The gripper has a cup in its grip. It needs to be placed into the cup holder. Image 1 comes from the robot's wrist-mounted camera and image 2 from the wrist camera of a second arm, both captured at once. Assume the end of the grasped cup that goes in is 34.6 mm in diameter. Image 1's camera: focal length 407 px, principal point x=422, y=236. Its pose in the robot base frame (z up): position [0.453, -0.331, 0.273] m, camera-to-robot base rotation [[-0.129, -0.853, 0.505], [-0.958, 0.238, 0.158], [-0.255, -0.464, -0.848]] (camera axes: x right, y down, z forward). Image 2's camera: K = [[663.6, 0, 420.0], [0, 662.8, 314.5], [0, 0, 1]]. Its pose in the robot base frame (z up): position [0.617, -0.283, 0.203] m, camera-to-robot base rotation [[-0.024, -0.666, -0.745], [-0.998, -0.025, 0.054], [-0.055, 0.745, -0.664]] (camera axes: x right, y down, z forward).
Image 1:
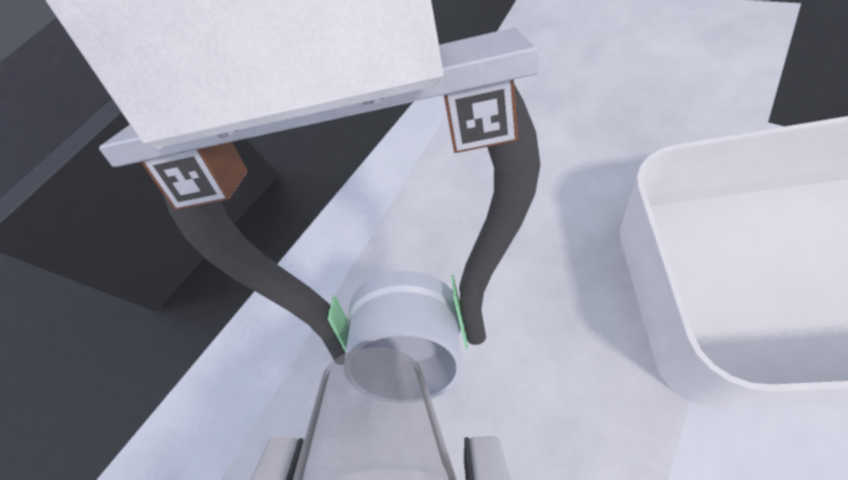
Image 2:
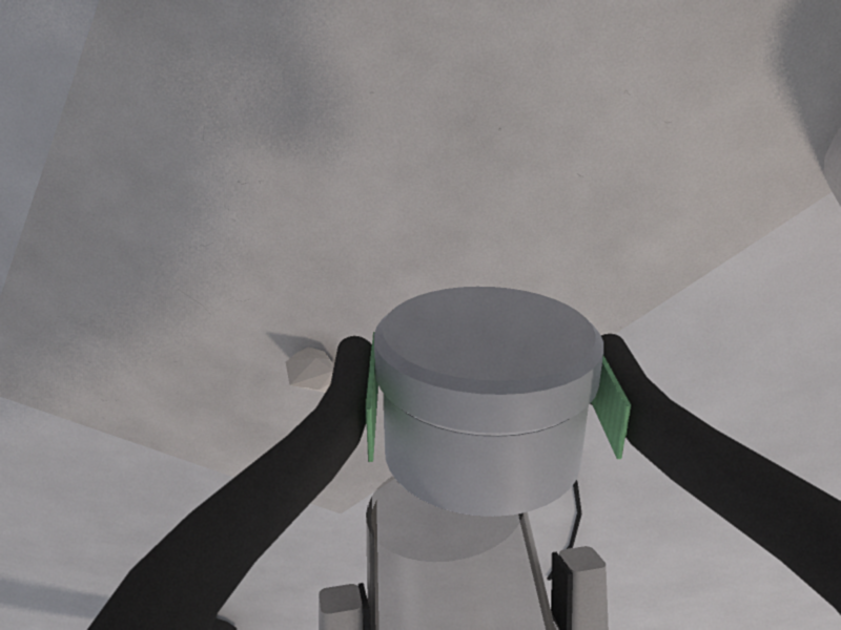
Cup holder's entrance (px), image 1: x=403, y=370
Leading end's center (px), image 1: x=372, y=383
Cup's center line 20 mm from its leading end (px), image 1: x=373, y=439
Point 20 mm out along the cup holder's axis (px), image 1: x=402, y=423
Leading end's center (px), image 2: x=444, y=504
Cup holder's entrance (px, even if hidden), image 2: x=481, y=448
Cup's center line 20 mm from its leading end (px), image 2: x=453, y=575
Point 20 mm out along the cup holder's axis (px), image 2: x=478, y=517
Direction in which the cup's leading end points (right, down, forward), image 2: [-0.12, -0.92, -0.37]
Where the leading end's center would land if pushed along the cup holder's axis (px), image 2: x=445, y=471
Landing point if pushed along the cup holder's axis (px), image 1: x=374, y=360
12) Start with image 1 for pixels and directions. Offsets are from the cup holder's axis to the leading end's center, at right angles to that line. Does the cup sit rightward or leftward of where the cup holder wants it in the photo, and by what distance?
Leftward, 10.5 mm
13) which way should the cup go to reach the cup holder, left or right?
right
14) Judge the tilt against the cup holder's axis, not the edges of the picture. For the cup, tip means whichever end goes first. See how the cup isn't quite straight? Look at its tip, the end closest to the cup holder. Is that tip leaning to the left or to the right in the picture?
Left
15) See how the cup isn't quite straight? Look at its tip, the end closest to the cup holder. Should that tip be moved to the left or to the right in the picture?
Right
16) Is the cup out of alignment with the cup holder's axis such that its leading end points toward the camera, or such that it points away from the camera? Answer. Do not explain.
Away
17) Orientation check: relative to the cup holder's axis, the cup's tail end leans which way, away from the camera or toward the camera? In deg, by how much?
5.1° toward
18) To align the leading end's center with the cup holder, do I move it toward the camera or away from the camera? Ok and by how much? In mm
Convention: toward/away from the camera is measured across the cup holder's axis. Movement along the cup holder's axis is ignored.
5.1 mm away
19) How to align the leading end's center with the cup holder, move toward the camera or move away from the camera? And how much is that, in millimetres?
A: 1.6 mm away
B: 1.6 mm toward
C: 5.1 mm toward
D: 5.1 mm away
D
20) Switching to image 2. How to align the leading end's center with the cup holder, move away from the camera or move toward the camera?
Away
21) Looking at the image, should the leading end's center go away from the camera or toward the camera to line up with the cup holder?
Away
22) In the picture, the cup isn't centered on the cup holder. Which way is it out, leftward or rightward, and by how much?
Leftward, 7.8 mm
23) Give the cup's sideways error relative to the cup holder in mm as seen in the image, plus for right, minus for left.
-7.8 mm
